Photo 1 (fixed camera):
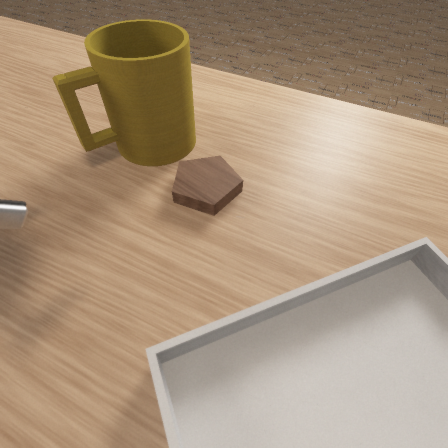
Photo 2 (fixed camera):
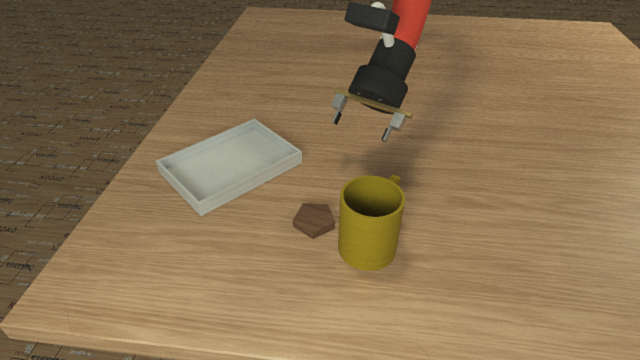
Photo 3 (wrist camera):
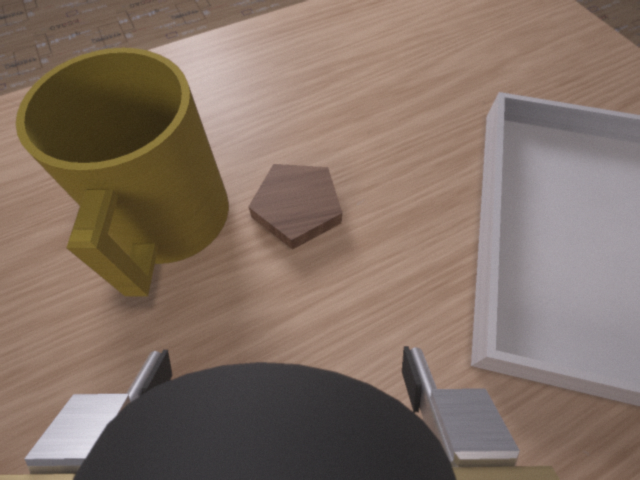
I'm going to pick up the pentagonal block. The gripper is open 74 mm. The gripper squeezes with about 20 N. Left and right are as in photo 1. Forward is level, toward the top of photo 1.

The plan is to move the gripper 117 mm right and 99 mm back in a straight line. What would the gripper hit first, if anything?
Nothing
